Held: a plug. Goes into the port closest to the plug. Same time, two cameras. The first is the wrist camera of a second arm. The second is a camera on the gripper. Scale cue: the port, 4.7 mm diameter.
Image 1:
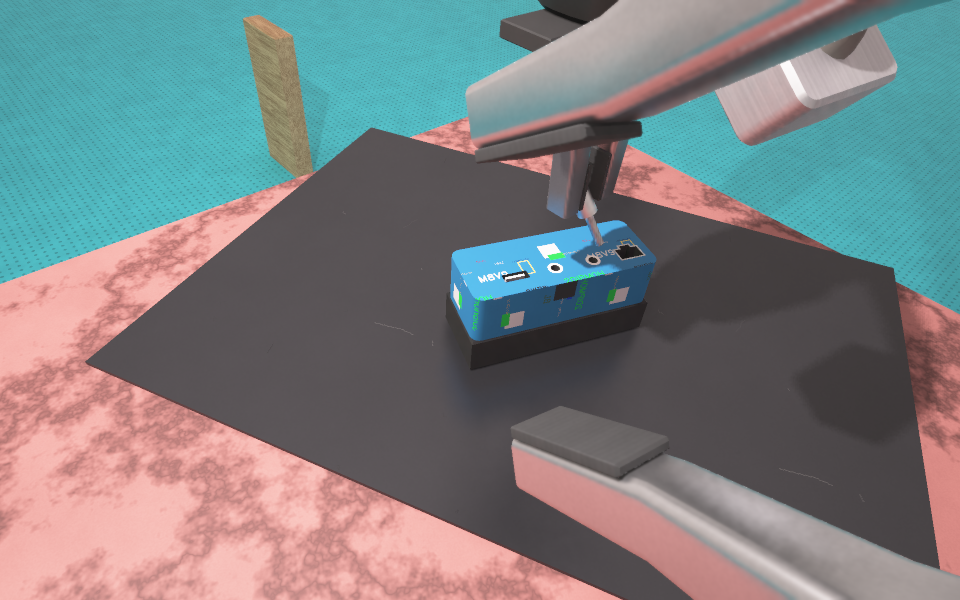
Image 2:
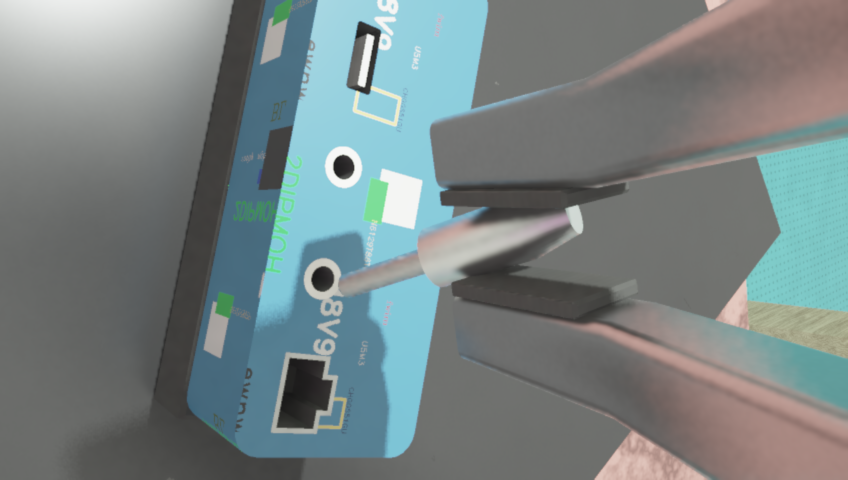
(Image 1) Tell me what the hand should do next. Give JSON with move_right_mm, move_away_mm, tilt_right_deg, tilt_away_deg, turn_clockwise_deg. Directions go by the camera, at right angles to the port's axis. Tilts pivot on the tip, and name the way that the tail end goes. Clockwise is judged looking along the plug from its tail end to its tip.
{"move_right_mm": -1.5, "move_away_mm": 0.8, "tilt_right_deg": 30, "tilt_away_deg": -2, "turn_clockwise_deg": 0}
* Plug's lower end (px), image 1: [600, 244]
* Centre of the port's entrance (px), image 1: [593, 260]
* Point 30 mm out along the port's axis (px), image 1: [605, 209]
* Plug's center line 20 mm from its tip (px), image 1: [585, 209]
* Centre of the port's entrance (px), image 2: [322, 278]
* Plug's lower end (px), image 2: [343, 287]
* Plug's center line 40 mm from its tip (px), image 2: [569, 213]
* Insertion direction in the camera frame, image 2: [-0.59, -0.04, 0.81]
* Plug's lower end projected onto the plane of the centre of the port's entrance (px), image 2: [314, 281]
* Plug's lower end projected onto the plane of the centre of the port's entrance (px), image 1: [595, 261]

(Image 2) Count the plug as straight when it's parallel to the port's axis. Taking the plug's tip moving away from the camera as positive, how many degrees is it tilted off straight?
-20°
